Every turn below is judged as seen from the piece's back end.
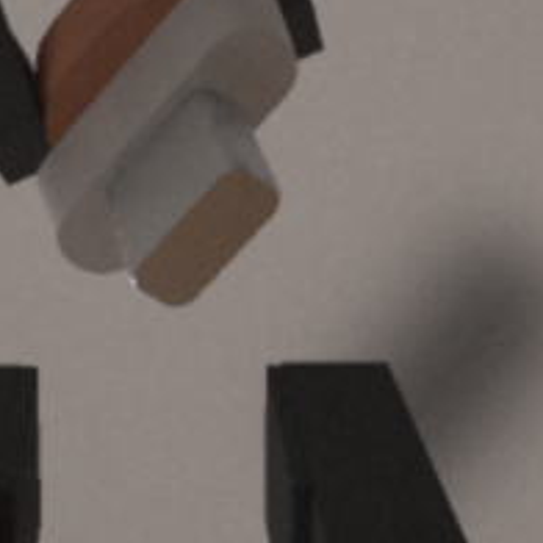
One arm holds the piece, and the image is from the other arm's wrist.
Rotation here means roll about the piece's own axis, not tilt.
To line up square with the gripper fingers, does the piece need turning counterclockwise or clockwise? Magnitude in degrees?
counterclockwise, 29°
